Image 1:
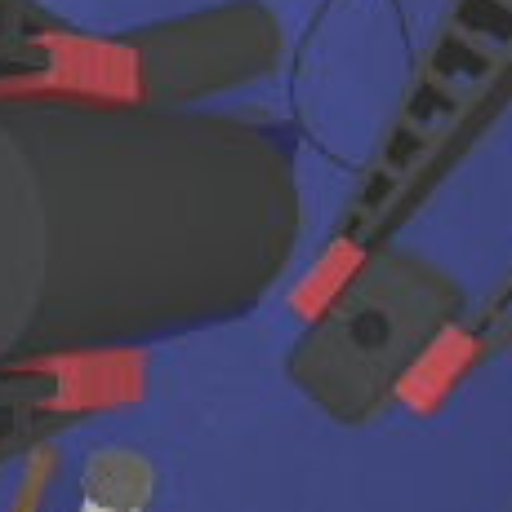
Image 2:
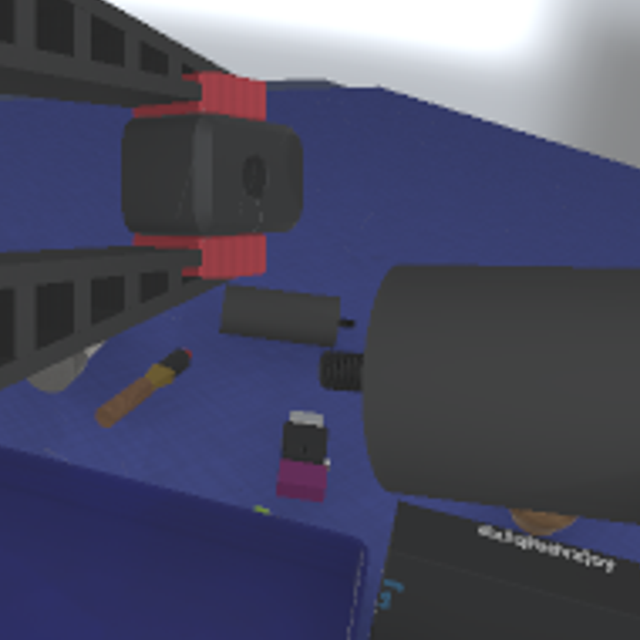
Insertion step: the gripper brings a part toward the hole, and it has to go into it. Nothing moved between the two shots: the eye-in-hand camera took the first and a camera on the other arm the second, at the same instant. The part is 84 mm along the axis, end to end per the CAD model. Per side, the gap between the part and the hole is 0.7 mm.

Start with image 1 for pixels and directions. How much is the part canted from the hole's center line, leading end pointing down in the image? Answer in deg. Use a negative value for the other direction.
-4
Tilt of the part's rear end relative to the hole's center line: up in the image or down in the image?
Down
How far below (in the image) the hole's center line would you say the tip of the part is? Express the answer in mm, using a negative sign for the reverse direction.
-23
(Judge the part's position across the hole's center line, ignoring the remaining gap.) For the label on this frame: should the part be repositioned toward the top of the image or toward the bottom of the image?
Bottom
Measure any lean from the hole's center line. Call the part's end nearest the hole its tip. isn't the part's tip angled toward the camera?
yes
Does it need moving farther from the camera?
No.
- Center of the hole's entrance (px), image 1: [369, 329]
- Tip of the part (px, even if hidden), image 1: [236, 210]
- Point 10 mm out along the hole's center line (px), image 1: [354, 333]
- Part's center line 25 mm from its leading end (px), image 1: [173, 215]
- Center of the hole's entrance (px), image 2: [255, 176]
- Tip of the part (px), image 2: [325, 369]
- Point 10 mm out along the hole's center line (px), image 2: [309, 175]
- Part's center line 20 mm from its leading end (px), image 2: [456, 379]
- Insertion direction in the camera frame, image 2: [-0.88, 0.00, 0.48]
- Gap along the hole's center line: 15 mm
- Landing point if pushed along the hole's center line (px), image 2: [240, 360]
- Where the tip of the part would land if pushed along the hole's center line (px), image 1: [266, 212]
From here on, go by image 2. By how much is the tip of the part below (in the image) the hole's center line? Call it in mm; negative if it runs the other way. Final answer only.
30
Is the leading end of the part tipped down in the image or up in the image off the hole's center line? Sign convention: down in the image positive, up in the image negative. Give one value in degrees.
2
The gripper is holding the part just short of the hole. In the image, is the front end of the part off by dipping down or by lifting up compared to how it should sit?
down
